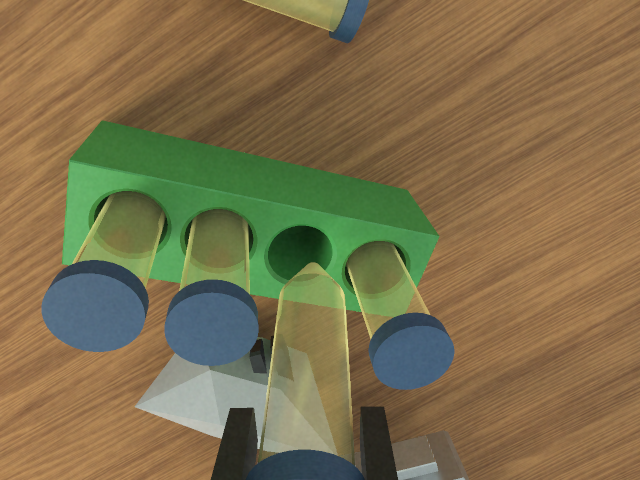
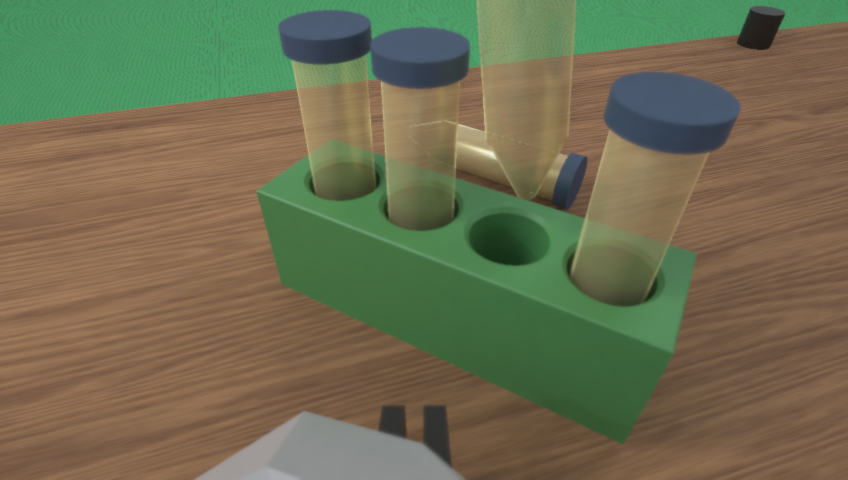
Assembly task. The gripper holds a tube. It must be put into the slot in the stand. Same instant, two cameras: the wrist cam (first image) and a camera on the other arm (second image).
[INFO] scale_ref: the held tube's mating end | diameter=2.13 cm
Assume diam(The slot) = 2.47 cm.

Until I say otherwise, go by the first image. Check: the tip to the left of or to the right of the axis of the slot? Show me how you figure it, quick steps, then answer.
Tip at [313, 268], slot at [300, 256]
Gap along the axis ≈ 13.4 mm
Pushed straight in, it lands at [308, 249]
Its miss has a component of 9.3 px right
Scale that way ≈ 2.66 px/mm
Offset = 9.3 / 2.66 = 3.5 mm
Final answer: Right
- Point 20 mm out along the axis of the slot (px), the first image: [306, 286]
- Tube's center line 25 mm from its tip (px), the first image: [311, 312]
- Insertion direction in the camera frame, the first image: [-0.13, -0.48, 0.87]
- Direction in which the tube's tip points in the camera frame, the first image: [0.01, -0.49, 0.87]
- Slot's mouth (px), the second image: [509, 234]
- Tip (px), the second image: [526, 194]
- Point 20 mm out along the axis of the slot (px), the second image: [517, 178]
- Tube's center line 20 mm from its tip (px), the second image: [526, 131]
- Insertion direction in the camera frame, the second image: [0.00, 0.75, 0.66]
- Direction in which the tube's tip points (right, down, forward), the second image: [0.13, 0.76, 0.64]
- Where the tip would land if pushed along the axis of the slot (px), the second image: [520, 230]
